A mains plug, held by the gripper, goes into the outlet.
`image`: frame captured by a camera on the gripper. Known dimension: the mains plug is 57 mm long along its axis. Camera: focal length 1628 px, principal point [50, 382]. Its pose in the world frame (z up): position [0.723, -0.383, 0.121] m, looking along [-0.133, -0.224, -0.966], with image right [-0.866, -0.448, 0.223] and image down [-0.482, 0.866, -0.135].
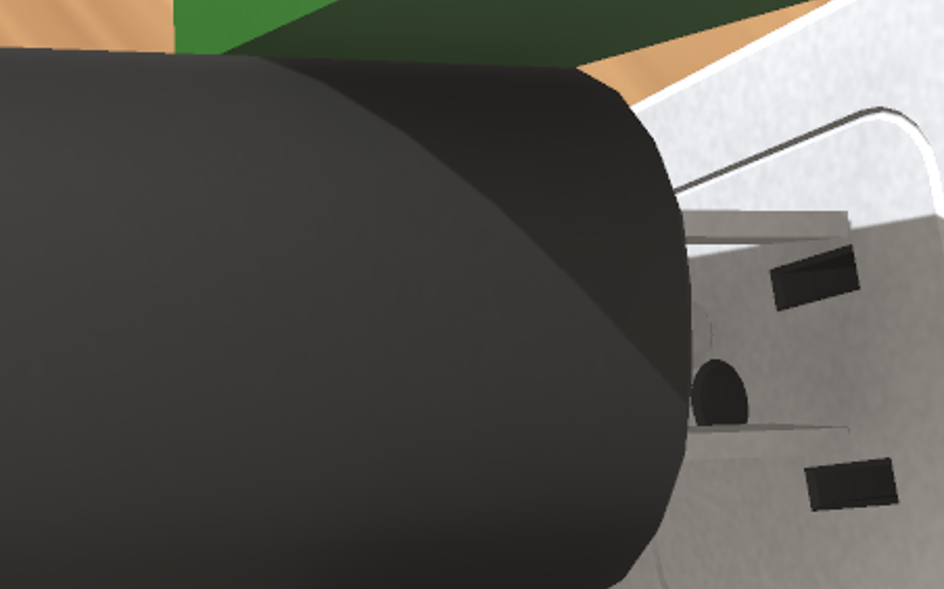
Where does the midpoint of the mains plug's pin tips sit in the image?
[755, 334]
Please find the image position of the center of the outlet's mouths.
[776, 392]
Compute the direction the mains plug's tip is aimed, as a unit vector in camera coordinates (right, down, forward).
[0.96, -0.02, 0.29]
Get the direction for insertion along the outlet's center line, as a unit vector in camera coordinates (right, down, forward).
[0.97, -0.09, 0.24]
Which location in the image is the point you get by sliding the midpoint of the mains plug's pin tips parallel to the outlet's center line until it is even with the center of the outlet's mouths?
[769, 332]
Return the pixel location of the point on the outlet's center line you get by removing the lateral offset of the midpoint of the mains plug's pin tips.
[762, 393]
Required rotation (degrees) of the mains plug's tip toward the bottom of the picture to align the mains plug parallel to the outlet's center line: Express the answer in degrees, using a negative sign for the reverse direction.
-3.9
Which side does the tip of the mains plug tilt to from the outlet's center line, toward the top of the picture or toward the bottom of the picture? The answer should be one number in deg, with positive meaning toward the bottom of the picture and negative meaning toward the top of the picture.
3.9
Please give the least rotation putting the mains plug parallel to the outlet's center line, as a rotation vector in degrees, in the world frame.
[-2, 3, 4]
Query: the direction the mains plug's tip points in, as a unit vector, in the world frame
[-0.86, -0.51, -0.06]
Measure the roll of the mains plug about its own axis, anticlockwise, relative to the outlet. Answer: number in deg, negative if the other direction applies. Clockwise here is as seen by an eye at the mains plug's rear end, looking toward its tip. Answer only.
-8.9
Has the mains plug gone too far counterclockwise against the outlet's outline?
No
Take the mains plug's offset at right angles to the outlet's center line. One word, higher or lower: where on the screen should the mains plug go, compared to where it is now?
lower
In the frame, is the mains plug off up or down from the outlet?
up
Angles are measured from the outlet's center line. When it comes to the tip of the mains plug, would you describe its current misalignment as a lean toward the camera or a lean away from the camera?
Away
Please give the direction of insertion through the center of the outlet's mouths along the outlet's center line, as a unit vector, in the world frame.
[-0.82, -0.57, 0.00]
